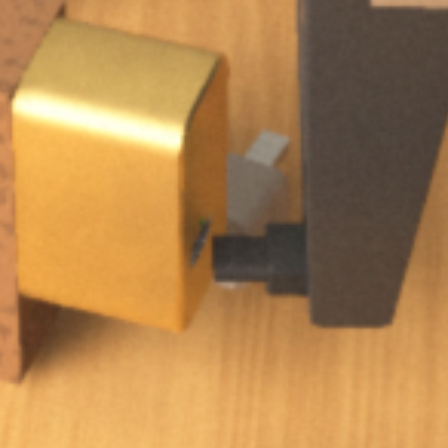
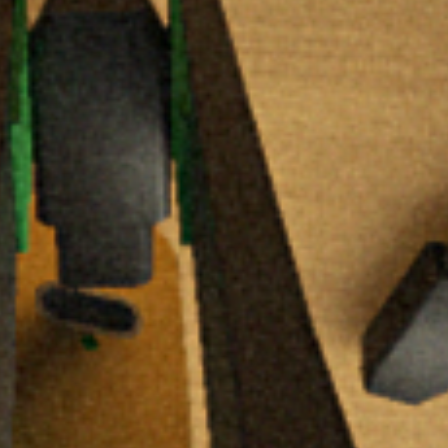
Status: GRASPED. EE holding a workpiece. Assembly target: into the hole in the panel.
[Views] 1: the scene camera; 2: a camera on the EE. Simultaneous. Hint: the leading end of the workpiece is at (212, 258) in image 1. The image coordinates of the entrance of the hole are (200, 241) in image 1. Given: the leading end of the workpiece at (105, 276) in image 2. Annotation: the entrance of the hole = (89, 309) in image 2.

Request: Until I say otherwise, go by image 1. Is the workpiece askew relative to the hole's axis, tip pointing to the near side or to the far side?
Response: Near side
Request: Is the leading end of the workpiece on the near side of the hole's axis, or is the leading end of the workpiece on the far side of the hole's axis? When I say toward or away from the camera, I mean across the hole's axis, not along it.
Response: Far side
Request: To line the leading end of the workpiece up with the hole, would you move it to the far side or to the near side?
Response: Near side
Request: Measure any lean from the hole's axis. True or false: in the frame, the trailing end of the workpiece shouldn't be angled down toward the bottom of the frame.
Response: False
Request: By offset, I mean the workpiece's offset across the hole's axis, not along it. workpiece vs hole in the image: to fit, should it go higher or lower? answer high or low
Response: high
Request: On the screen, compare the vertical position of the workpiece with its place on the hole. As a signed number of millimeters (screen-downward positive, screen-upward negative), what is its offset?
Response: +2.7 mm
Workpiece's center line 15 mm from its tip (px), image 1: (288, 259)
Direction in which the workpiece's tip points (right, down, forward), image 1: [-0.99, -0.02, -0.11]
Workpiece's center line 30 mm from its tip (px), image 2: (99, 59)
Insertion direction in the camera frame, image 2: [-0.34, 0.78, 0.52]
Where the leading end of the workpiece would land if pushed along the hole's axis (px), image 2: (97, 293)
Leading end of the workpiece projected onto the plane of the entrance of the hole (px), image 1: (198, 254)
